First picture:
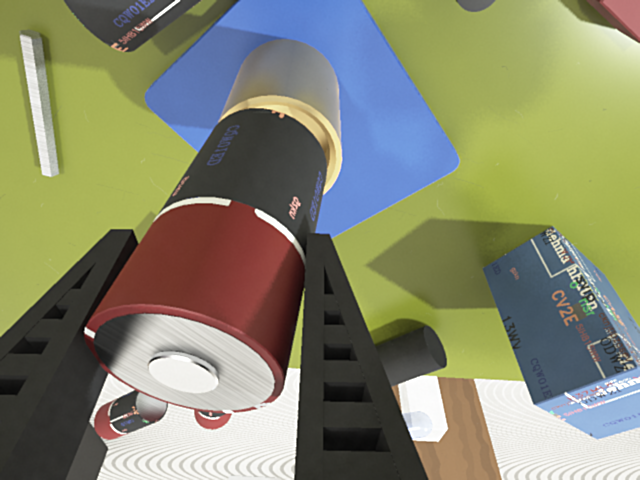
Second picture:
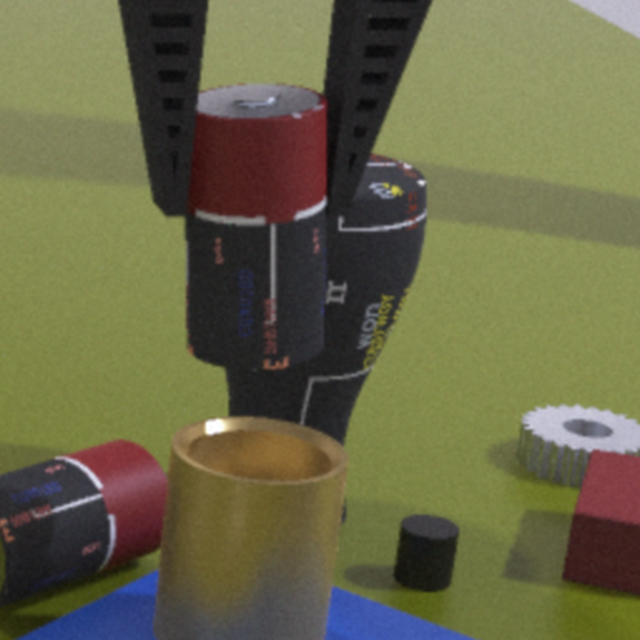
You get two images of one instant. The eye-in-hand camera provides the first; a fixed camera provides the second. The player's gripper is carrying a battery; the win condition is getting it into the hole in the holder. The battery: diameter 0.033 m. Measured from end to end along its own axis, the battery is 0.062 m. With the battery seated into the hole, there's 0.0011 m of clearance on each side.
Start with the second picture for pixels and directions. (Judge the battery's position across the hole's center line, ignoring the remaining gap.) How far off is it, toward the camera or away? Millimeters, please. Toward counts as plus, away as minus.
-11 mm

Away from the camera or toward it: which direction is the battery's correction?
Toward the camera.

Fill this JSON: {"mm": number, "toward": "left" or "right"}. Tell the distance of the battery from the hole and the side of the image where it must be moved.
{"mm": 4, "toward": "right"}

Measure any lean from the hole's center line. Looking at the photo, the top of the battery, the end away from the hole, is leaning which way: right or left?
left

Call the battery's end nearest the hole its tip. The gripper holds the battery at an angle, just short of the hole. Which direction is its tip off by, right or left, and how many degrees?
Right, 6 degrees

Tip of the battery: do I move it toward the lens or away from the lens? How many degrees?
Toward the lens, 2°

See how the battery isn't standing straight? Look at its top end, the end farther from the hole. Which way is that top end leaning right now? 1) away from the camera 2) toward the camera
2
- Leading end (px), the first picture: [267, 164]
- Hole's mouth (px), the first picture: [277, 158]
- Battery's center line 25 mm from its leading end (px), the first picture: [242, 225]
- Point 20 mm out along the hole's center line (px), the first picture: [271, 194]
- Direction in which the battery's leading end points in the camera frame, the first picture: [0.13, -0.68, 0.72]
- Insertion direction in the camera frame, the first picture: [0.01, -0.69, 0.73]
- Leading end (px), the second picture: [254, 346]
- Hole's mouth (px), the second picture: [259, 449]
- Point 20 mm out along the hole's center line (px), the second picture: [268, 372]
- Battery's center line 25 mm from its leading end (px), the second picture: [254, 248]
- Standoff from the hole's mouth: 0.022 m
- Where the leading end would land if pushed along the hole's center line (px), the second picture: [245, 430]
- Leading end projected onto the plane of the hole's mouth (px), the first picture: [274, 125]
